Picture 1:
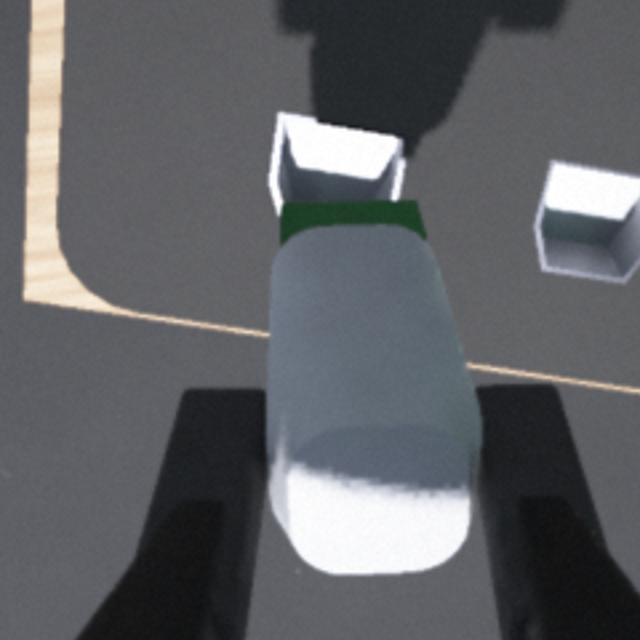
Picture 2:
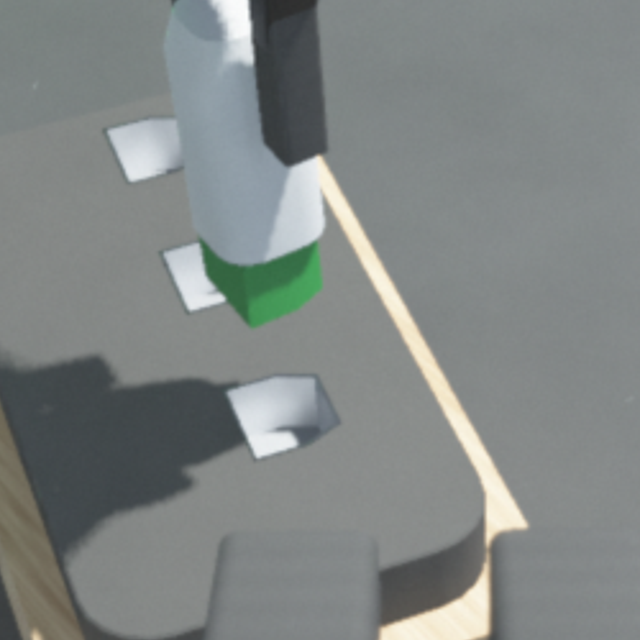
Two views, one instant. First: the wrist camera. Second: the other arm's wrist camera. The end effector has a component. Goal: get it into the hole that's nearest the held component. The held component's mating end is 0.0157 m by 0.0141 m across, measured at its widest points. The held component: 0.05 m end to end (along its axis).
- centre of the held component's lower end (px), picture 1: (349, 257)
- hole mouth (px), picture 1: (335, 181)
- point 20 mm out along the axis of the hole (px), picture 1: (332, 233)
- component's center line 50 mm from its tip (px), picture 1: (379, 499)
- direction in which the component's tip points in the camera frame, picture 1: [-0.07, -0.49, 0.87]
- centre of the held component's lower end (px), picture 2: (267, 287)
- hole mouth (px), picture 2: (283, 411)
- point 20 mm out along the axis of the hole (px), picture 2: (273, 324)
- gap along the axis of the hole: 26 mm
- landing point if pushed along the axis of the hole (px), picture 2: (281, 402)
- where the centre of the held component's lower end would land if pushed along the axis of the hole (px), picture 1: (351, 186)
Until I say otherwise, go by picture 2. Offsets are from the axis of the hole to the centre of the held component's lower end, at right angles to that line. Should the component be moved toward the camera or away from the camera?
toward the camera
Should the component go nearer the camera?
Yes
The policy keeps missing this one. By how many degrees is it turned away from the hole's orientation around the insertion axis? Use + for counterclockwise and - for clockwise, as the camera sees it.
10.4°
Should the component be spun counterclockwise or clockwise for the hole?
Clockwise
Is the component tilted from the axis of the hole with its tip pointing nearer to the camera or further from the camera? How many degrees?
nearer, 3.3°
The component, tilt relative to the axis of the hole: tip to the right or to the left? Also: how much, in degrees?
right, 0.8°
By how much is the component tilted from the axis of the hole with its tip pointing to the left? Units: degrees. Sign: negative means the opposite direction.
-0.8
